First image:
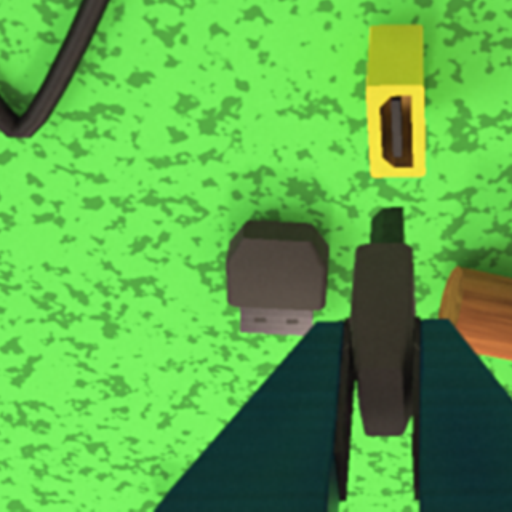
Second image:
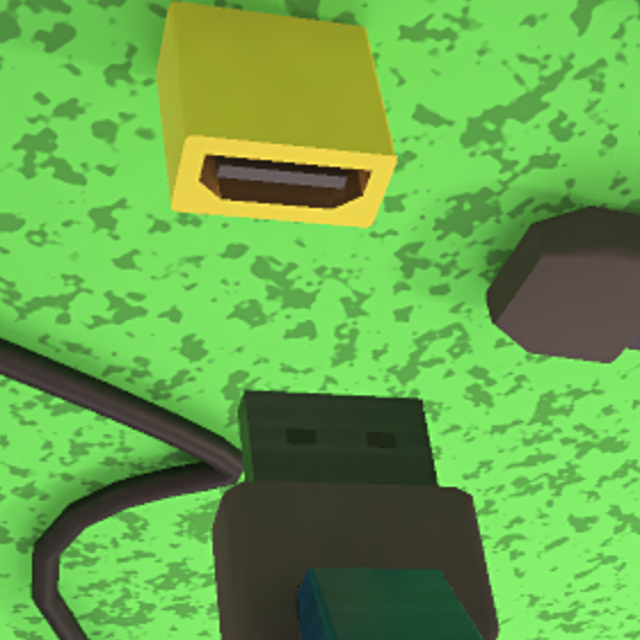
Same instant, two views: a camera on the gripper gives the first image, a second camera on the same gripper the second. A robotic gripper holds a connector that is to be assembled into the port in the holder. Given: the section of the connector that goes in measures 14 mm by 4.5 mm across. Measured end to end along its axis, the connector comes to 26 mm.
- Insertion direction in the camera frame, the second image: [-0.16, -0.84, 0.51]
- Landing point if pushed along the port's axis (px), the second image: (289,190)
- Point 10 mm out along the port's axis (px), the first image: (395,175)
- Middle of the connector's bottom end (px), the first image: (389,243)

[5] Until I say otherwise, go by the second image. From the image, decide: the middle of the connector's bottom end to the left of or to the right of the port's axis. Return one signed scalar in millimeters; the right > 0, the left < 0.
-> 0.4
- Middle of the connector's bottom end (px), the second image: (327,409)
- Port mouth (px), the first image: (396,132)

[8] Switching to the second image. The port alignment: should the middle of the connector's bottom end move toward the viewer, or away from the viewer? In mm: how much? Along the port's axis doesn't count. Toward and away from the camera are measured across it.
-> Toward, 0.9 mm

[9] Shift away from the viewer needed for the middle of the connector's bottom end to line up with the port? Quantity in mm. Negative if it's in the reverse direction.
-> -0.9
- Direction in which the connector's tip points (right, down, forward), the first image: [-0.02, -0.58, 0.82]
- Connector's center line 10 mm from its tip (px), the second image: (343,520)
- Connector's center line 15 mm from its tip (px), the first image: (385,327)
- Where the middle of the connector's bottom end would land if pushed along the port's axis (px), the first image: (391,136)
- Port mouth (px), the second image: (283,183)

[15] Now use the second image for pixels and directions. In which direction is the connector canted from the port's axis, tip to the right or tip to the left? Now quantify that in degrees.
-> Right, 1°
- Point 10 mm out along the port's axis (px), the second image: (299,272)

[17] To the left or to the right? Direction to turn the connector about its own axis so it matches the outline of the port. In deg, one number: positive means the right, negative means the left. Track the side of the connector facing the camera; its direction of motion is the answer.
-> 1
